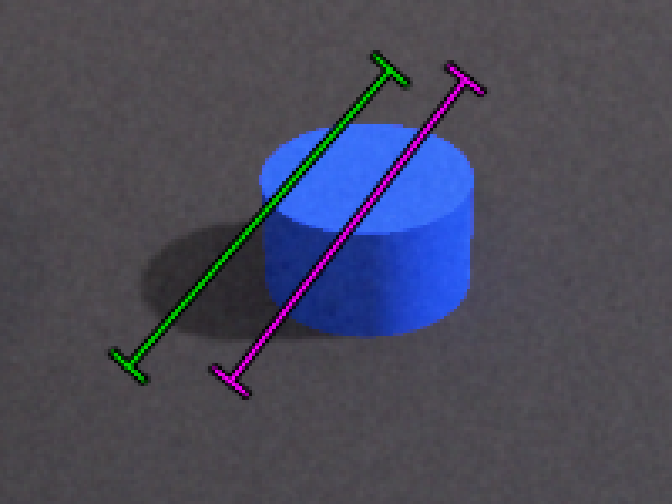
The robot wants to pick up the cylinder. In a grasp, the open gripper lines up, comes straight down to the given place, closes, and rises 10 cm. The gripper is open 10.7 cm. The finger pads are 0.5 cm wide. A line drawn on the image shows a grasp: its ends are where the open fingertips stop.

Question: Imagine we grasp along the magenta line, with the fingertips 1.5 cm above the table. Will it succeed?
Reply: Yes
